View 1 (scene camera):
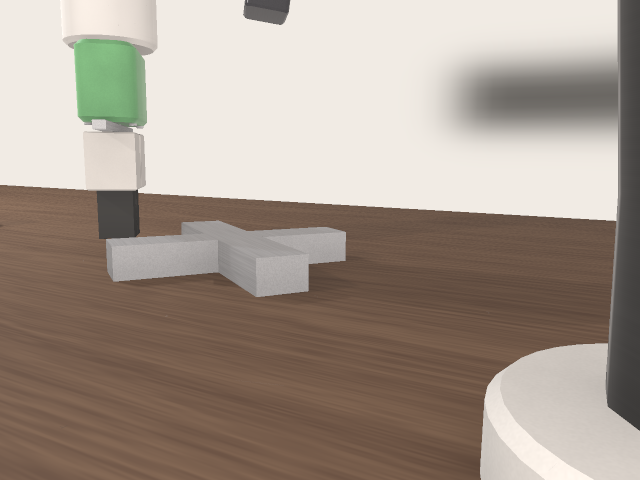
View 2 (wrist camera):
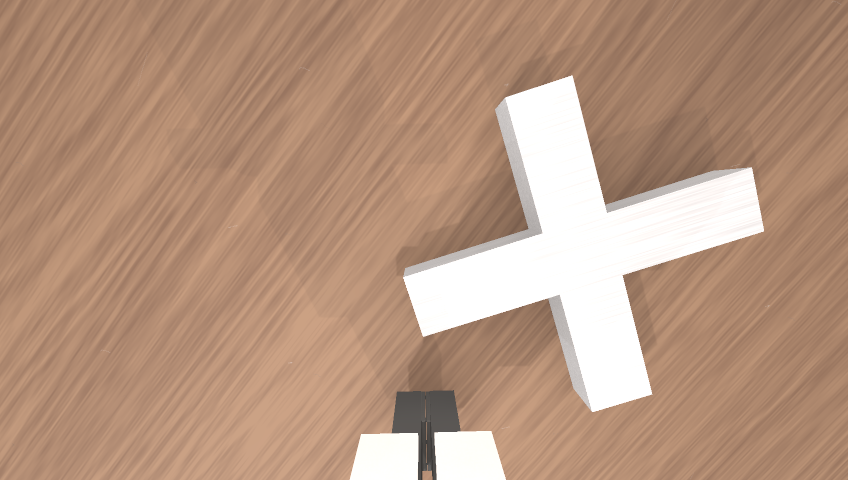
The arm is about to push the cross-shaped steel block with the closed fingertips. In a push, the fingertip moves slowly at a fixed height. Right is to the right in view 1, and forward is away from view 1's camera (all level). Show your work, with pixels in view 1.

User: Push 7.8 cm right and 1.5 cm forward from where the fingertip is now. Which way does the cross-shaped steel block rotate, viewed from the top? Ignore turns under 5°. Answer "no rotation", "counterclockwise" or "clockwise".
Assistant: Center of mass: (233, 250)
Path: (120, 235) to (230, 234)
Looking along the push, its line passes 7.0 cm left of the center of mass.
Pushing on the left turns it clockwise.
Answer: clockwise
